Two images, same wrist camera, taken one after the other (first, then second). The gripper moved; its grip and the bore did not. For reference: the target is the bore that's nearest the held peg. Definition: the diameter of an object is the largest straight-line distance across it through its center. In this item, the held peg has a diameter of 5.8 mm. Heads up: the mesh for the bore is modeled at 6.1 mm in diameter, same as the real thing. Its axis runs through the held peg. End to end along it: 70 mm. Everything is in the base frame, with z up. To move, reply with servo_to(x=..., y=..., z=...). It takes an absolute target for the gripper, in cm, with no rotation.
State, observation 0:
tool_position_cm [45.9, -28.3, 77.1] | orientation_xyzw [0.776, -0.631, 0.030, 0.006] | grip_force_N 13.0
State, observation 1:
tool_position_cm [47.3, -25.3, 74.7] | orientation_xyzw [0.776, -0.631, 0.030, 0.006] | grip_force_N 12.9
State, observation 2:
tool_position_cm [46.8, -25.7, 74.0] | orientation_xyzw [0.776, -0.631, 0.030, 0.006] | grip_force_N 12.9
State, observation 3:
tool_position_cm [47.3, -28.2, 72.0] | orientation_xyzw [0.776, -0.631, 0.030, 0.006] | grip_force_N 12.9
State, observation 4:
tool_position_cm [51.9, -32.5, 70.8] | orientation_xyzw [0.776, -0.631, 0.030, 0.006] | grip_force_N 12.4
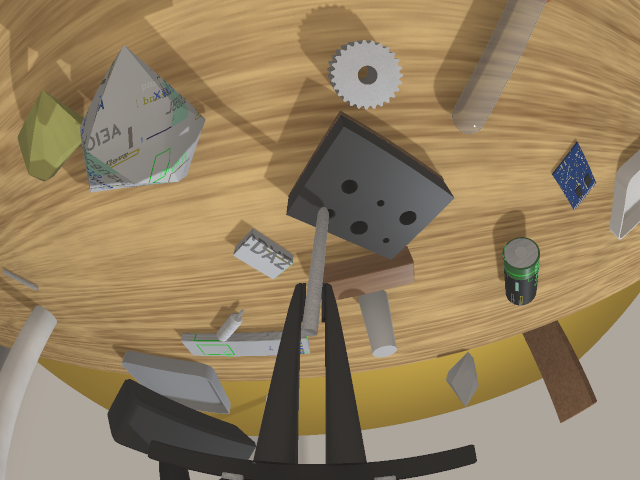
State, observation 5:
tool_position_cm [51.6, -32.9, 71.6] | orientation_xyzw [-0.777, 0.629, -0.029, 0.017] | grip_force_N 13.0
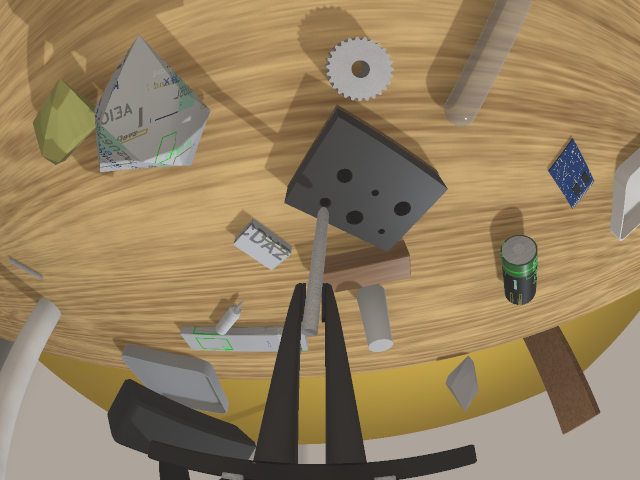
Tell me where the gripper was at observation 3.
[47.3, -28.2, 72.0]
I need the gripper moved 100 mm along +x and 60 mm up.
servo_to(x=61.6, y=-32.9, z=77.6)
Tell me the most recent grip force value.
13.0 N
